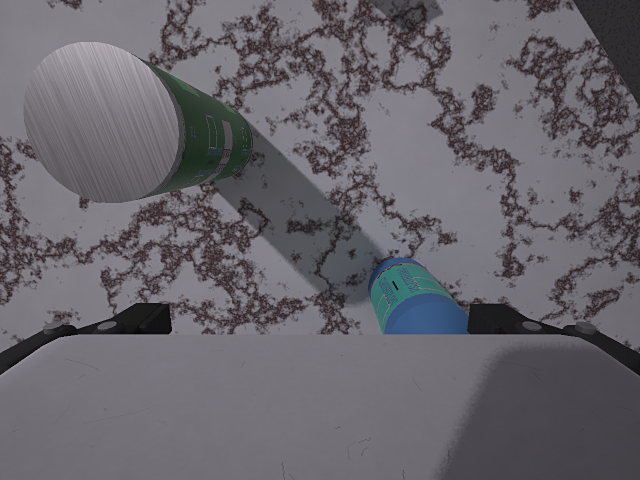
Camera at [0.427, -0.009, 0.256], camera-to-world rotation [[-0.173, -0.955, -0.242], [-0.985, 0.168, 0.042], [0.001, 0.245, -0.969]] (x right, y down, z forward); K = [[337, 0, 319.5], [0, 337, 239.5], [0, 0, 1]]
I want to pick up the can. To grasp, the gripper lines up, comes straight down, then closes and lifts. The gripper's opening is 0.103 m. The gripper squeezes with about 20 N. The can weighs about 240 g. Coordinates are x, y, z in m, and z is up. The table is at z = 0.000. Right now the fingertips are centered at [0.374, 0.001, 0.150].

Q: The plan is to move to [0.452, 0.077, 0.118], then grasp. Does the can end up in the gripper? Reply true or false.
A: true

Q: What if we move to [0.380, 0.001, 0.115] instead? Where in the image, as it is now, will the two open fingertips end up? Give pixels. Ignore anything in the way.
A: [200, 266] and [433, 266]

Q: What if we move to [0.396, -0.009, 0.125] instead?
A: [205, 234] and [462, 234]

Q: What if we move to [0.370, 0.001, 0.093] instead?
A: [220, 271] and [421, 271]

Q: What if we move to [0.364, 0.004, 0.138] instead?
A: [183, 326] and [449, 326]
